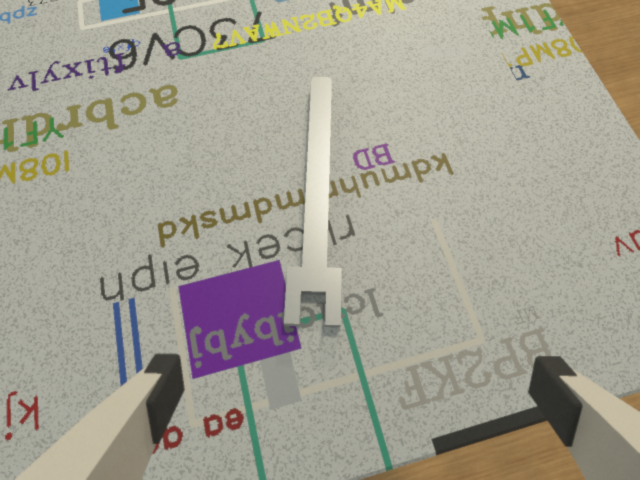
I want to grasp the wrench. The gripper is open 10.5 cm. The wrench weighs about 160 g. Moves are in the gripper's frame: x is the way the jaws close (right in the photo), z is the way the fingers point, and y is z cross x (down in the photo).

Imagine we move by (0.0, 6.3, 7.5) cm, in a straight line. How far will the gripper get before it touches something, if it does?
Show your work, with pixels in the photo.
Path of the gripper's tip: (356, 373) to (342, 381)
Height above the table: 9.4 cm to -0.4 cm
After 9.0 cm, a finger hits the table at (227, 391).
Answer: About 9.0 cm
